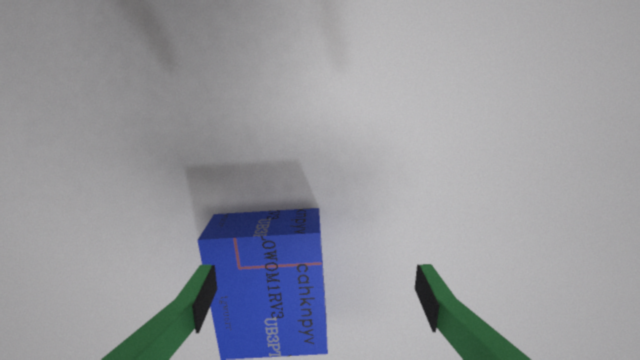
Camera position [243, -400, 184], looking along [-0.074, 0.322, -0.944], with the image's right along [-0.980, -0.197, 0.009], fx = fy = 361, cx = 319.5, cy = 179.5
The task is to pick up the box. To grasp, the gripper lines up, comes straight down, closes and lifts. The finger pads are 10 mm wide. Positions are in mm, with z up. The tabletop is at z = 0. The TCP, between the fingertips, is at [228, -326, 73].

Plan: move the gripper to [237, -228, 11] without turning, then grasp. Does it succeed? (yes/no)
no
